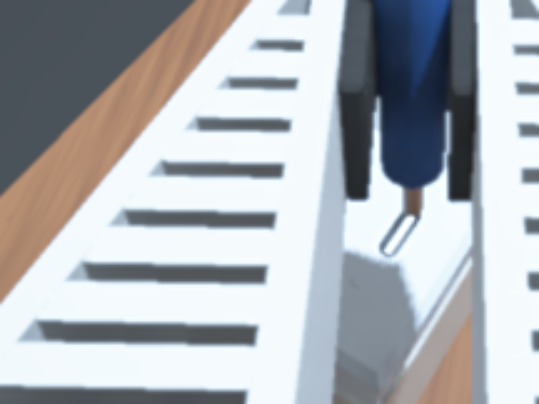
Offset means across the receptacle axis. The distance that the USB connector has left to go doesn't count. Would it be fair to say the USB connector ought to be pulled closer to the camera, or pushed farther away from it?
pushed

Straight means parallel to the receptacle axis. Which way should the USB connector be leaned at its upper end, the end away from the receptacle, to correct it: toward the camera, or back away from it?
Toward the camera

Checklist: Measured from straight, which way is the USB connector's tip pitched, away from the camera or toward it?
The tip is pitched 5° toward the camera.

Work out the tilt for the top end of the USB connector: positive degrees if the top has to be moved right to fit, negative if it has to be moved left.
+6°

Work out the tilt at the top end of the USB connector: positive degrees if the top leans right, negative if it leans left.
-6°

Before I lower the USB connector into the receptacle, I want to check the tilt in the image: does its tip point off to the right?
Yes

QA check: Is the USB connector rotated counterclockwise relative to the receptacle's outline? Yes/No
Yes

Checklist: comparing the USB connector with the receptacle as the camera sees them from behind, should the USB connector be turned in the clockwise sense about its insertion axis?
Yes

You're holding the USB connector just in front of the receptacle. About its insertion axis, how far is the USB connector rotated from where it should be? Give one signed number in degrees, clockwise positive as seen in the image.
-29°
